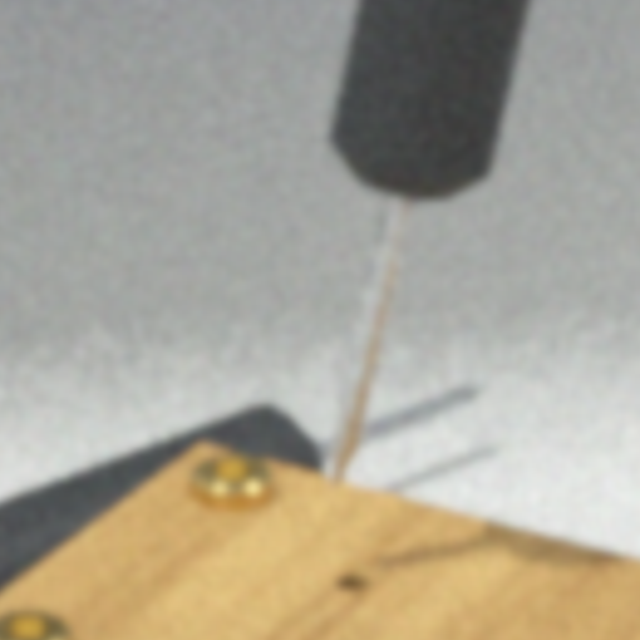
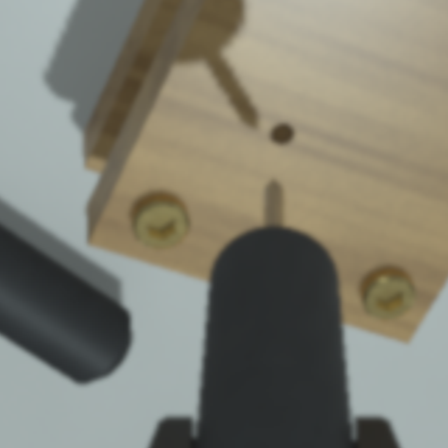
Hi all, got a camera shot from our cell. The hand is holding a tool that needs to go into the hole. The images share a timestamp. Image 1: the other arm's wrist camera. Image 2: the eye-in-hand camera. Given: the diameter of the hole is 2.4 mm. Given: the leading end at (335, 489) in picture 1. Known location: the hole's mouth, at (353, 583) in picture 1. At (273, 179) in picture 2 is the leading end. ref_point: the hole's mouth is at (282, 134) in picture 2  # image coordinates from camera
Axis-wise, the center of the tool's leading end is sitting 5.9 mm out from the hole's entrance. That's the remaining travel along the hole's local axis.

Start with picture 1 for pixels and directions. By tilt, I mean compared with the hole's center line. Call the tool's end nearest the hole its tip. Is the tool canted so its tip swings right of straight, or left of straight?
Left

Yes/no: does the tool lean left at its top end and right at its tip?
no

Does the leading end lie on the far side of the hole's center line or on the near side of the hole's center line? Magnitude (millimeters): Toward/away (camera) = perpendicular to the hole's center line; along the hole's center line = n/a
1.6 mm to the far side

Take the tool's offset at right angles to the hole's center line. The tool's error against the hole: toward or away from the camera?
Away

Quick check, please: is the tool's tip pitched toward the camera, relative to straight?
Yes

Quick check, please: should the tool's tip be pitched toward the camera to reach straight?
No
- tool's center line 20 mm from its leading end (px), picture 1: (401, 194)
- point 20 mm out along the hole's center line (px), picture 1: (361, 298)
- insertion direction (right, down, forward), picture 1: [-0.04, 0.93, 0.37]
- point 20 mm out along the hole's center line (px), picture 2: (312, 251)
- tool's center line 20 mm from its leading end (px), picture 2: (274, 271)
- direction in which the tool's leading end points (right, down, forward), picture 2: [0.01, -0.40, 0.92]
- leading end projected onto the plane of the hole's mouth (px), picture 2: (266, 147)
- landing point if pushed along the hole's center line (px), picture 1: (332, 571)

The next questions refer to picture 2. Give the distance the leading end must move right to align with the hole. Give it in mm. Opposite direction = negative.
+1.8

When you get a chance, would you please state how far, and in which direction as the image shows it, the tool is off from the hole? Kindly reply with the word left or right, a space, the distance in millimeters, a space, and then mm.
left 1.8 mm
